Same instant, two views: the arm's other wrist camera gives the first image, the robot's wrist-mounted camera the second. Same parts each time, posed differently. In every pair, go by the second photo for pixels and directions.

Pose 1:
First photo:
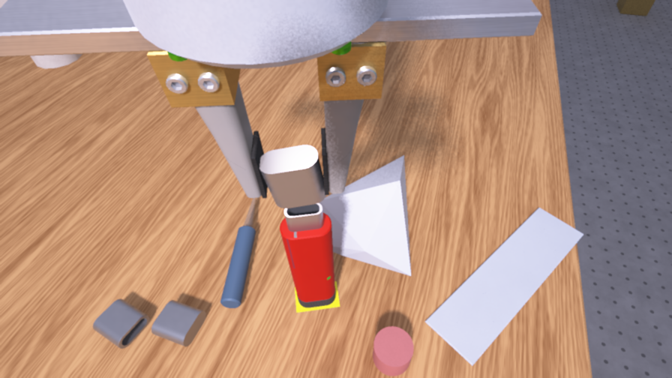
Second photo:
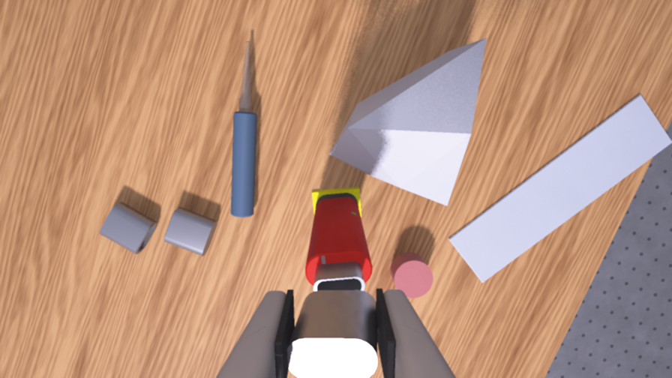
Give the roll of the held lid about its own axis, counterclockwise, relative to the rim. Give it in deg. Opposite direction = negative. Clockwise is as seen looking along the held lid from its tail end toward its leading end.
-1
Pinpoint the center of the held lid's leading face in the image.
(339,307)
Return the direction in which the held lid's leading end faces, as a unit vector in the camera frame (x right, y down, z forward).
[0.09, -0.24, 0.97]

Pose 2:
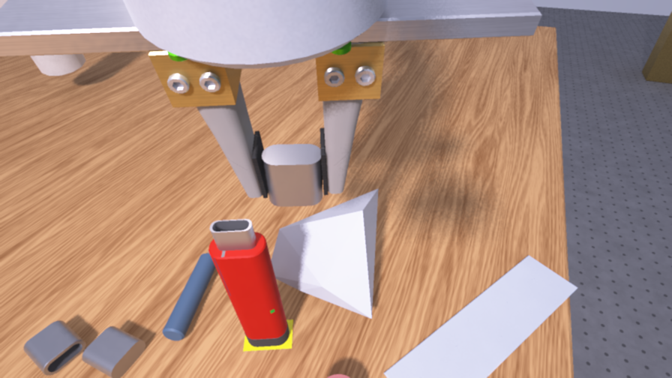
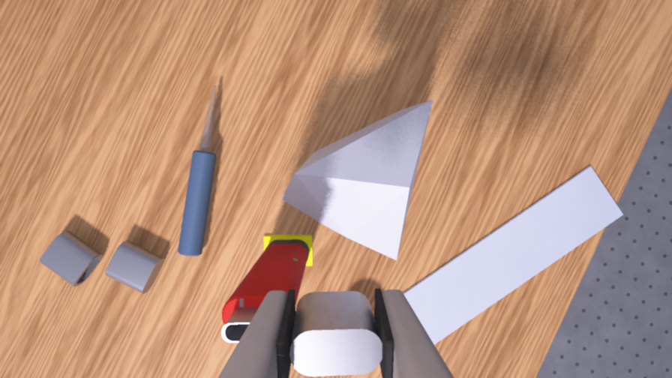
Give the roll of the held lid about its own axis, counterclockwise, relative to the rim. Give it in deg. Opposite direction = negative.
0
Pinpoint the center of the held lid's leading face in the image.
(333,309)
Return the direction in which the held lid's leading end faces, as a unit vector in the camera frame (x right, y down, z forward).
[-0.05, -0.12, 0.99]

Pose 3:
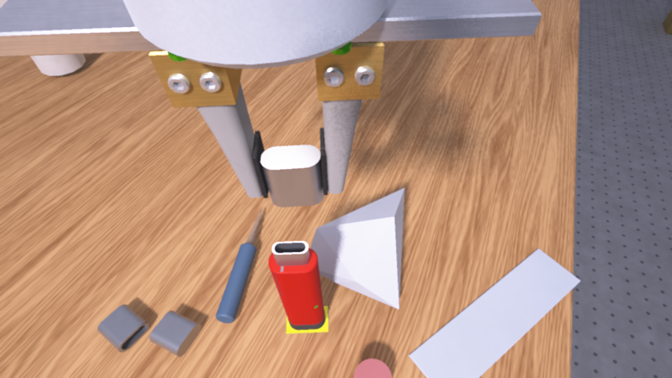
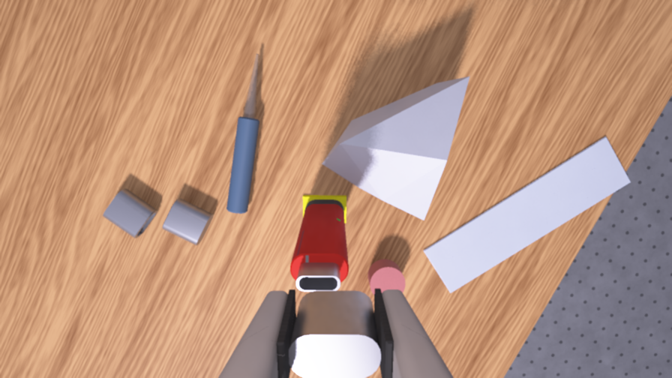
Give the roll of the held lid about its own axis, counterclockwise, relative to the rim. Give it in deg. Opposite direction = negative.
1
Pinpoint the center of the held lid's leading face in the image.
(336,308)
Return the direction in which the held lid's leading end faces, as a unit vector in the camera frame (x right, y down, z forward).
[0.00, -0.19, 0.98]
